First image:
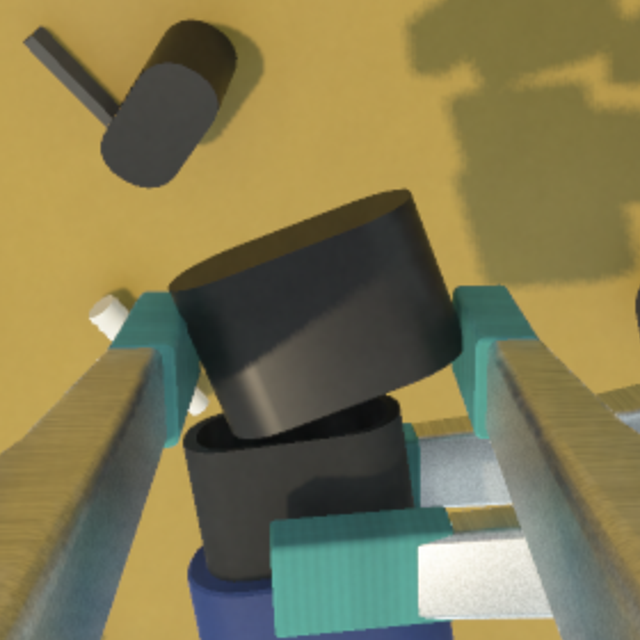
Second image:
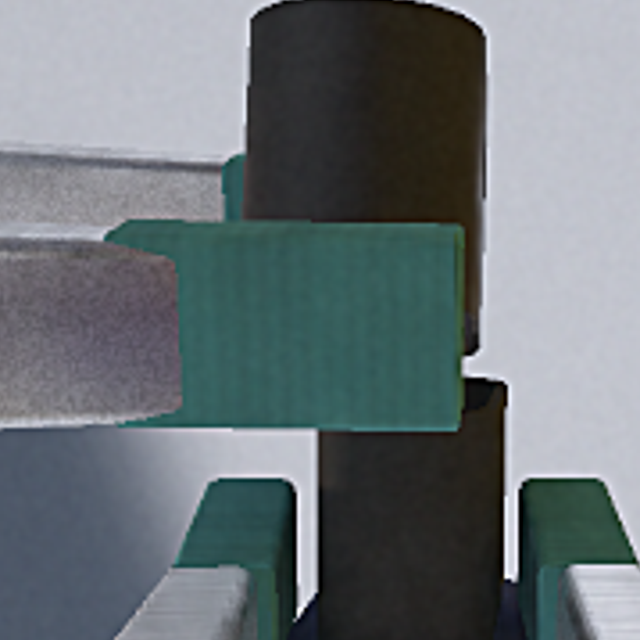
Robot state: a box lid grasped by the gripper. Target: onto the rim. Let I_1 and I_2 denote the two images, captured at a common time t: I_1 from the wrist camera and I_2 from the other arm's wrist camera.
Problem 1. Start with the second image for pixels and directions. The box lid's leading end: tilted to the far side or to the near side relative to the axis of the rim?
Near side
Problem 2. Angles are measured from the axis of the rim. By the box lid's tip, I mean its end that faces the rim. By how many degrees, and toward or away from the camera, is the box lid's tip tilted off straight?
13 degrees, toward the camera.
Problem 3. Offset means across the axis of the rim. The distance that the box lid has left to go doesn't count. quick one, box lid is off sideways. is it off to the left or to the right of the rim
to the left
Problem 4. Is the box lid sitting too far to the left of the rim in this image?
Yes
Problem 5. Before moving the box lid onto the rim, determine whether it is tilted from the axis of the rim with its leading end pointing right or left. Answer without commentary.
Left
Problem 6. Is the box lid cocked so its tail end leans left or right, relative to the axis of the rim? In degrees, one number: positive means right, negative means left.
2
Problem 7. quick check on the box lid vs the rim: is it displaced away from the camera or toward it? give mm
toward the camera, 10.7 mm
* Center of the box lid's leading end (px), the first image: (349, 383)
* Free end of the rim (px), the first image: (291, 421)
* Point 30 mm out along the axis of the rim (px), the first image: (263, 257)
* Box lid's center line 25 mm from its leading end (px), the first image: (294, 249)
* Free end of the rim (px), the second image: (417, 393)
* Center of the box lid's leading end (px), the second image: (367, 333)
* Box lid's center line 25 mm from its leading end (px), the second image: (376, 88)
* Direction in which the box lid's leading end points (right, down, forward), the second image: [-0.03, 1.00, -0.08]
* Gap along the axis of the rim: 7.2 mm
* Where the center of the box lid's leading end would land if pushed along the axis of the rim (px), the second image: (366, 404)
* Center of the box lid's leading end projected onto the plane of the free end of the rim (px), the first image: (355, 422)
